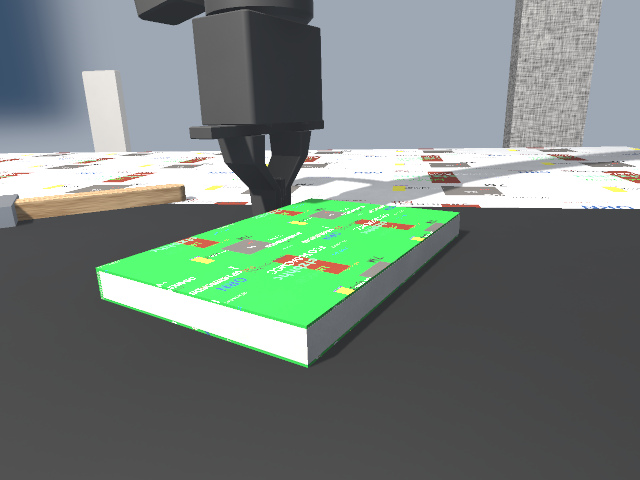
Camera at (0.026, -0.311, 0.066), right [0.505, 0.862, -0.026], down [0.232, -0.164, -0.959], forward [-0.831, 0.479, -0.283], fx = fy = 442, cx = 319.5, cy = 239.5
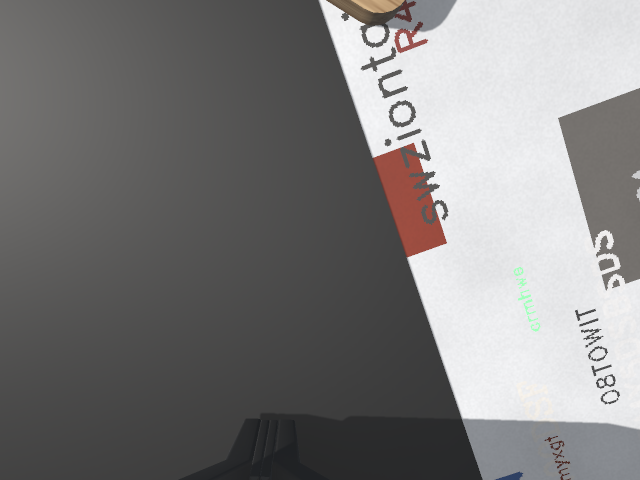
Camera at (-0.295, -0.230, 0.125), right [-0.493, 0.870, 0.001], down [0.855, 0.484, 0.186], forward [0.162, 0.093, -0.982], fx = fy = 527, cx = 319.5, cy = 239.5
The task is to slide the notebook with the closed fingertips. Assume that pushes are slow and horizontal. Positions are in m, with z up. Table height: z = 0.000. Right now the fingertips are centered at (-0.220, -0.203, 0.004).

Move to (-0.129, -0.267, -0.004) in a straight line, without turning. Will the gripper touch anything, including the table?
Yes.
